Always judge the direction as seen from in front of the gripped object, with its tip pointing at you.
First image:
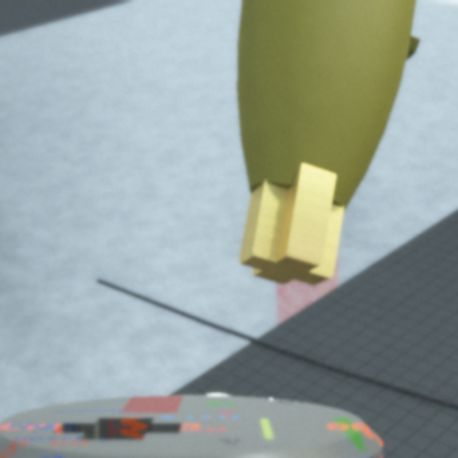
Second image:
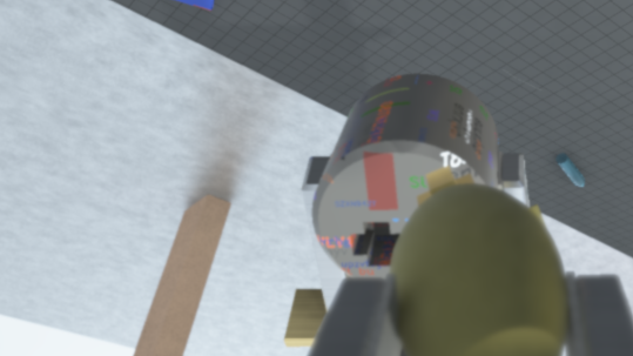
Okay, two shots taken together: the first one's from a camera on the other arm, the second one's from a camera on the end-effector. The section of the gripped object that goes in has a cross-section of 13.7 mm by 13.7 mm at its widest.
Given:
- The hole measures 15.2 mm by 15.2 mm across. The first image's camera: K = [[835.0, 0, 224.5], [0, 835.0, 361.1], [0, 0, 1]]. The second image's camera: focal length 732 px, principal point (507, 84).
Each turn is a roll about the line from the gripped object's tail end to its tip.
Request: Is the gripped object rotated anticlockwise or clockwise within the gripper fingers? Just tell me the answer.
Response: Clockwise
